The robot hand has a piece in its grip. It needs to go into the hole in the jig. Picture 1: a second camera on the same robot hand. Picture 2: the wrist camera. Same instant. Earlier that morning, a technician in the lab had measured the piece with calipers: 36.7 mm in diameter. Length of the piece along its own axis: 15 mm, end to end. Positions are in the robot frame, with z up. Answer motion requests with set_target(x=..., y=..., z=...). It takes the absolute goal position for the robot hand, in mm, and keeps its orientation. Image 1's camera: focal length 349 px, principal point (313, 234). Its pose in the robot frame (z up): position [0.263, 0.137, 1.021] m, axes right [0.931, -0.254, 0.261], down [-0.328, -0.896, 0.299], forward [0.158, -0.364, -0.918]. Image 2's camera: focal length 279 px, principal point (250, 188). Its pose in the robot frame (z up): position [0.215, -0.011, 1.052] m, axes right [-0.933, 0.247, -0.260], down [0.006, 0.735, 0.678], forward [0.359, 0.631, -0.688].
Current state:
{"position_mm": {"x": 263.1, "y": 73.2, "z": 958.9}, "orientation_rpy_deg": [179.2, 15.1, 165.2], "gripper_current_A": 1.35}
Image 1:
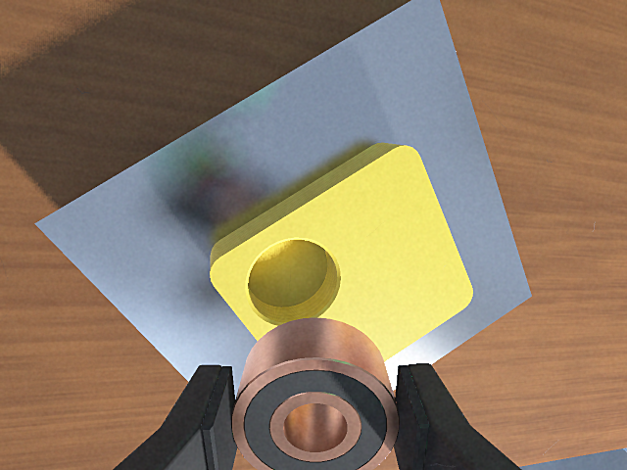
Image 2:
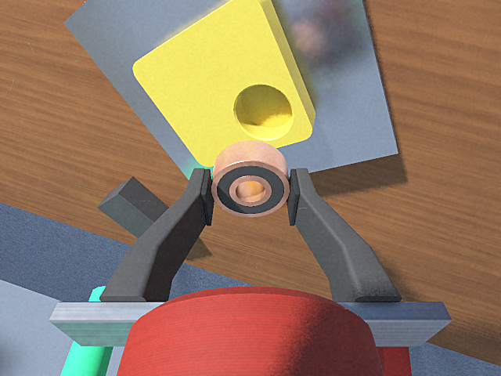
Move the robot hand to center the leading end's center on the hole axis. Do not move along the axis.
set_target(x=269.5, y=71.6, z=958.9)

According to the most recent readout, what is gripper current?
1.35 A

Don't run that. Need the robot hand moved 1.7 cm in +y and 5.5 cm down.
set_target(x=263.1, y=90.2, z=903.9)
